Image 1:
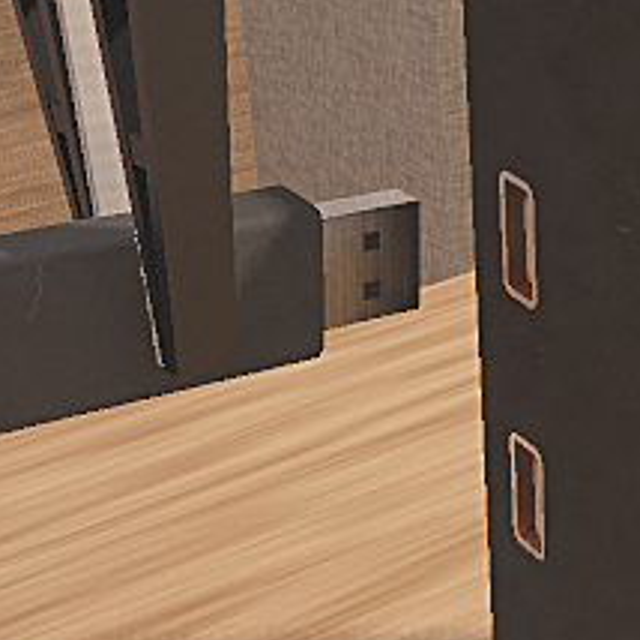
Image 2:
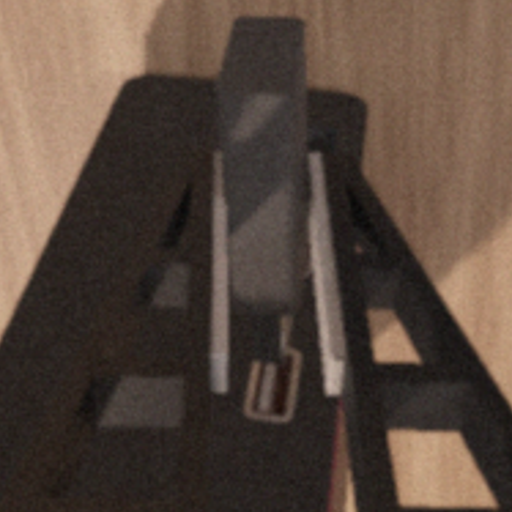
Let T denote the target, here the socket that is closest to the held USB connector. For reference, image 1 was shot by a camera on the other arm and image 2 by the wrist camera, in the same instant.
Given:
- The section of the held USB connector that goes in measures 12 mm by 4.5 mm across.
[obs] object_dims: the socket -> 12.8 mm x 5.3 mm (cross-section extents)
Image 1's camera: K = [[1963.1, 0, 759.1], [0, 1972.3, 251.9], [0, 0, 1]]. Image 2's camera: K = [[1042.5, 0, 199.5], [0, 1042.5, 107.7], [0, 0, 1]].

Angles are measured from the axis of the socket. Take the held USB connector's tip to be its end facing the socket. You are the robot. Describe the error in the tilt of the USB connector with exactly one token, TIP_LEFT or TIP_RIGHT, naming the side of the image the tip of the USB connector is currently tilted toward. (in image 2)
TIP_RIGHT

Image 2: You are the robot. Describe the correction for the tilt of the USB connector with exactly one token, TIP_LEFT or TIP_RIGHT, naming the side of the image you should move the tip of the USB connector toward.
TIP_LEFT

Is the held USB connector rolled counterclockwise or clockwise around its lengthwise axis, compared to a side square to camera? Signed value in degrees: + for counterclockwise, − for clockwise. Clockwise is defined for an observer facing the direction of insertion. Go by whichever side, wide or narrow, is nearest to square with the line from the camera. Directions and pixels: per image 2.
-8.6

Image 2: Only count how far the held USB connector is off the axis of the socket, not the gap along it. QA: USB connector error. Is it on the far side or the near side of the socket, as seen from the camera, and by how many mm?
Near side, 2.2 mm

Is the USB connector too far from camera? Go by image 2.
No

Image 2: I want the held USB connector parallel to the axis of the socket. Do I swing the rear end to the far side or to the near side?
far side

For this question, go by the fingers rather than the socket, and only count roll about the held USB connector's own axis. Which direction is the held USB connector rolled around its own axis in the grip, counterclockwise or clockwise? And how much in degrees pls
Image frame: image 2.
8.8° clockwise
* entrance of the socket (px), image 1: (518, 239)
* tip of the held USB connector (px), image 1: (409, 248)
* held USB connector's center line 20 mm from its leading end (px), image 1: (229, 286)
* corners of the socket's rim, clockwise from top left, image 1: (503, 176), (529, 192), (532, 302), (508, 285)
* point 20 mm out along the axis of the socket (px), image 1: (347, 284)
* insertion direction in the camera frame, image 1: [0.80, -0.23, 0.55]
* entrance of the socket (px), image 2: (273, 382)
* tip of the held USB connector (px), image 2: (274, 332)
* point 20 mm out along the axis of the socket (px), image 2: (277, 284)
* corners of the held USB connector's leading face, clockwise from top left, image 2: (264, 299), (294, 302), (285, 366), (253, 363)
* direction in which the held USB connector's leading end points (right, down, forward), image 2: [0.07, 0.80, 0.59]
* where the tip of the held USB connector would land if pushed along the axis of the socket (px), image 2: (271, 393)
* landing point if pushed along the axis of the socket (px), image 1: (517, 221)
